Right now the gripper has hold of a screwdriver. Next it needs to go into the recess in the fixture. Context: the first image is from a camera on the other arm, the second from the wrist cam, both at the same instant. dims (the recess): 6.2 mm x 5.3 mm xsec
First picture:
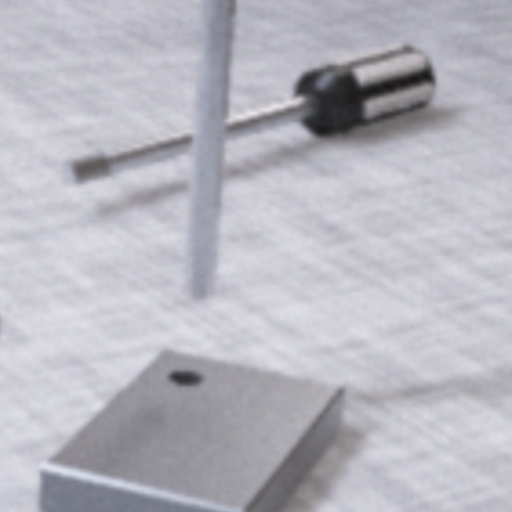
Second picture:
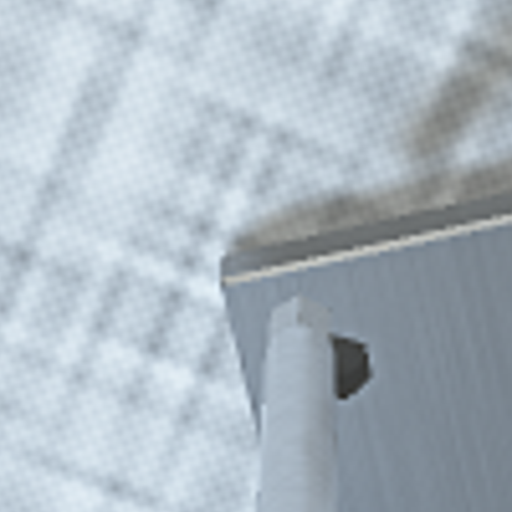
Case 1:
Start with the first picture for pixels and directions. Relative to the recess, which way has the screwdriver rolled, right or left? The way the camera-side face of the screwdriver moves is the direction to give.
left
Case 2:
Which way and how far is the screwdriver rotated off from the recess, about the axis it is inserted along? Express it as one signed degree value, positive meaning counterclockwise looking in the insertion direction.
-10°
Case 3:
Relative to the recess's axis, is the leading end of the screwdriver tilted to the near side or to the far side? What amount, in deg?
1 degree to the near side
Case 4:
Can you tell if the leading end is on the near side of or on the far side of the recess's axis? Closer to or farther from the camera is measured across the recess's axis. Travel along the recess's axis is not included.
far side
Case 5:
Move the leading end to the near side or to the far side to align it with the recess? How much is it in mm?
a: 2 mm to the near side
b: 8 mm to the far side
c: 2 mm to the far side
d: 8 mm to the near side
d
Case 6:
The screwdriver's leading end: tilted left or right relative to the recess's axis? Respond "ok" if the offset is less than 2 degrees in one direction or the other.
ok
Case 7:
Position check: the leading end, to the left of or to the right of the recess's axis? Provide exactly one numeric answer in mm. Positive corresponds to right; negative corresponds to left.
+1
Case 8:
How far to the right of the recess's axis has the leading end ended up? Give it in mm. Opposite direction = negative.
+1
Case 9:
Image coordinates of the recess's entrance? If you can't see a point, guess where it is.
[185, 378]
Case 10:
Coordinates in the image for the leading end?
[198, 295]
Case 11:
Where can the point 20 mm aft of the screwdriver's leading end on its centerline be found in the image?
[206, 181]
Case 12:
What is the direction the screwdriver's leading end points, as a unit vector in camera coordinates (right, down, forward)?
[-0.07, 0.93, 0.37]
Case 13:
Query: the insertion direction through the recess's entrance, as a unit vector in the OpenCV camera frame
[-0.06, 0.92, 0.38]
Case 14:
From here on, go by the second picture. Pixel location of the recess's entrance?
[338, 367]
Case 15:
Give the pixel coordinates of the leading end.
[300, 325]
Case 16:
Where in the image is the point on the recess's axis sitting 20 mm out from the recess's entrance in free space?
[340, 440]
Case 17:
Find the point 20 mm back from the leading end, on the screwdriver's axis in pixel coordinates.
[299, 396]
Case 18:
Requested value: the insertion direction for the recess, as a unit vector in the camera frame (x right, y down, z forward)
[-0.05, -0.31, 0.95]
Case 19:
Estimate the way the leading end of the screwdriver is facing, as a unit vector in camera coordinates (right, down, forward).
[-0.05, -0.29, 0.96]
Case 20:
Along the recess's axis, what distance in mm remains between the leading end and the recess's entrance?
12 mm
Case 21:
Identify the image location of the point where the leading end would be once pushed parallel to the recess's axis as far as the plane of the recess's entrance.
[301, 286]
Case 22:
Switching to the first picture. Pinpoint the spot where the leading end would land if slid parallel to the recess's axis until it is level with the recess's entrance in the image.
[194, 358]
